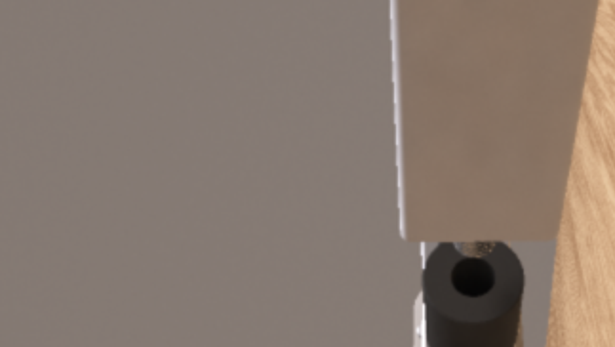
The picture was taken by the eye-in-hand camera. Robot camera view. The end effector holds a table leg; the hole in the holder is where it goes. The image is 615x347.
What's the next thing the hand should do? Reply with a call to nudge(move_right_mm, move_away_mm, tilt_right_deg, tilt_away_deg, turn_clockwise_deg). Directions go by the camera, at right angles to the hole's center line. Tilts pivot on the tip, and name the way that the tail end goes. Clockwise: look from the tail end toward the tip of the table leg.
nudge(0.1, -0.3, -1, 0, 0)
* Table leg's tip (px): (473, 240)
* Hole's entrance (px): (473, 276)
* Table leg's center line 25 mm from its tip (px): (478, 164)
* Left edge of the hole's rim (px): (450, 276)
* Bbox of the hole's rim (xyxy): [450, 257, 495, 297]
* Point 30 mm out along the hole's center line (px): (476, 196)
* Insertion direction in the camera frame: [0.01, 0.54, 0.84]
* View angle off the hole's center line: 28°
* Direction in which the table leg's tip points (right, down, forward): [0.00, 0.54, 0.84]
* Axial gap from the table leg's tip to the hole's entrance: 14 mm
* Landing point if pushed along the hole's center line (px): (472, 275)
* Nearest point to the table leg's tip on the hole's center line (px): (474, 241)
